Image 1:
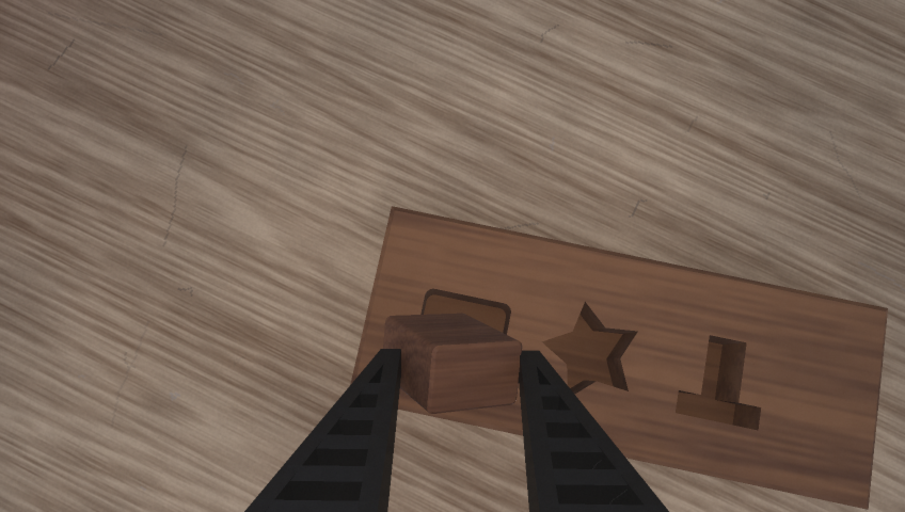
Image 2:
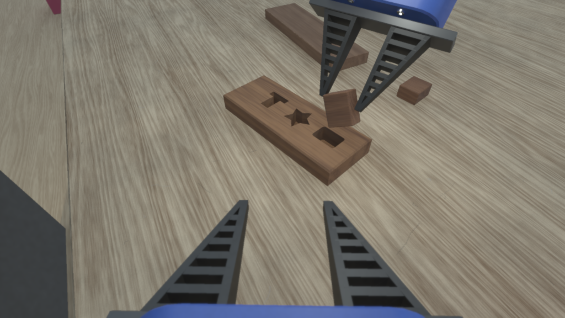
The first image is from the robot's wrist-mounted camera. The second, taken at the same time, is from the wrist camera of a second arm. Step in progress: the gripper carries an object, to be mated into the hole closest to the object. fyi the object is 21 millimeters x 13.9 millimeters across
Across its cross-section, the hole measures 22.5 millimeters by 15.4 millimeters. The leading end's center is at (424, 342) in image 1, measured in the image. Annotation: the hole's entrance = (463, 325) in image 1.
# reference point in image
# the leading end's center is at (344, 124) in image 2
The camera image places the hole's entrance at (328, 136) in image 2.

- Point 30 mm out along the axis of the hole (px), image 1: (467, 316)
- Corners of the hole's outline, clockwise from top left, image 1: (426, 287), (512, 305), (501, 364), (413, 346)
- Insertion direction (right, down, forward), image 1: [-0.01, 0.16, 0.99]
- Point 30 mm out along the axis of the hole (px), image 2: (332, 105)
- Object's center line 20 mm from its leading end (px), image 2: (340, 98)
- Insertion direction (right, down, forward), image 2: [0.02, 0.68, 0.73]
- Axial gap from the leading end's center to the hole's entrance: 13.7 mm
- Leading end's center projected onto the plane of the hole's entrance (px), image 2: (341, 138)
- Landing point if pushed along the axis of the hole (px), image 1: (425, 344)
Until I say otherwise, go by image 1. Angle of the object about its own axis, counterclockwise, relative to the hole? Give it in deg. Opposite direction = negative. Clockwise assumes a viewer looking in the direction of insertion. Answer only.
11
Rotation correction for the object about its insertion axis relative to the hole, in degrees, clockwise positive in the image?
+11
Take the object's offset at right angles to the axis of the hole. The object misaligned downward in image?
Yes
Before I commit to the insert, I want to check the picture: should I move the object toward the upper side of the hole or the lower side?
Move it toward the upper side in the picture.
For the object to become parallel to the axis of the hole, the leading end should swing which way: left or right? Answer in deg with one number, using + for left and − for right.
-28
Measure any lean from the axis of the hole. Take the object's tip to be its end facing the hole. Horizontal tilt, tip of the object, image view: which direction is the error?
Left
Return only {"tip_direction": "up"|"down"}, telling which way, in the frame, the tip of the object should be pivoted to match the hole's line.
{"tip_direction": "down"}
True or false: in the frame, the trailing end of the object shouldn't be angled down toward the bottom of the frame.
True
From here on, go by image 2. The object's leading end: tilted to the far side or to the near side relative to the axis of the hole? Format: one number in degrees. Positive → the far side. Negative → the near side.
-29
